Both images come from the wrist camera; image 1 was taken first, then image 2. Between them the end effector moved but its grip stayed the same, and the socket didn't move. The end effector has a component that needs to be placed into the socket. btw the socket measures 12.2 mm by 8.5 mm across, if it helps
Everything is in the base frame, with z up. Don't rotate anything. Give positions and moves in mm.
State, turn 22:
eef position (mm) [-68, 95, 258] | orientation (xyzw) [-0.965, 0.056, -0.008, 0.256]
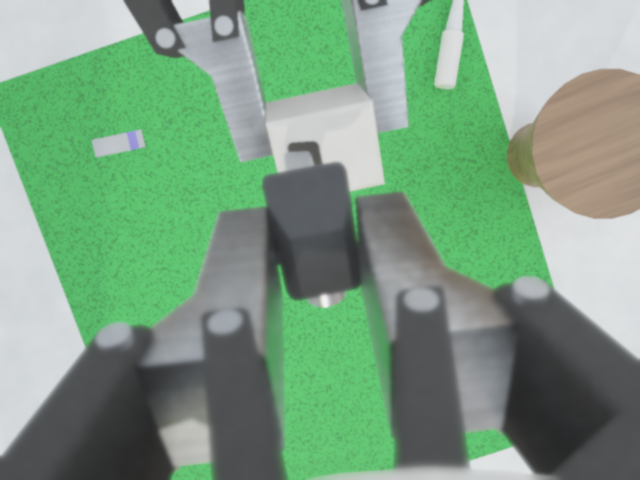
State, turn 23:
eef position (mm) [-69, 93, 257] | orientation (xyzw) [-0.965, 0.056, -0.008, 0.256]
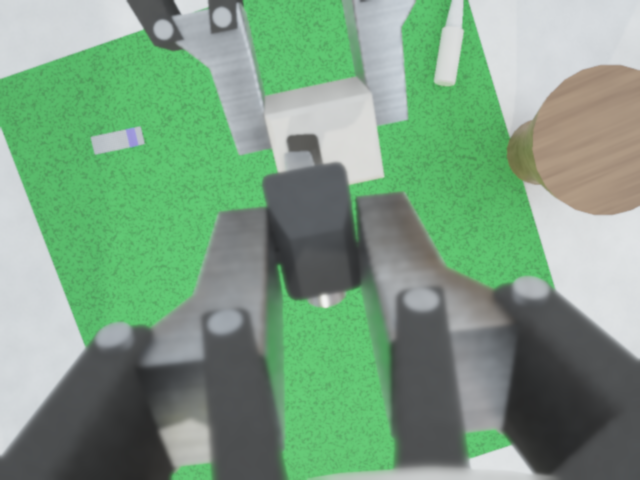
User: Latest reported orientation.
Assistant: [-0.965, 0.056, -0.008, 0.256]
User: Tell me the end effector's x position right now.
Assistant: -69 mm
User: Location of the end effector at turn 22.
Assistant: [-68, 95, 258]
